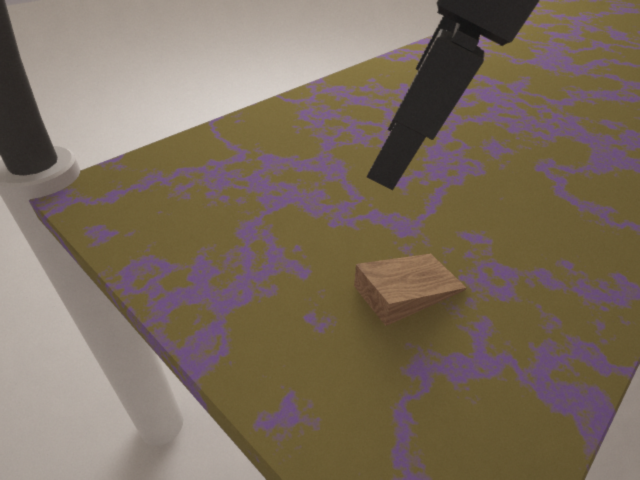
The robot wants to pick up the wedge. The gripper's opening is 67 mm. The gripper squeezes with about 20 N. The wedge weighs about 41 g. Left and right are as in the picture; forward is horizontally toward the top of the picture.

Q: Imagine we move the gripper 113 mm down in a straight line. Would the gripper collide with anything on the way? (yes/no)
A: yes
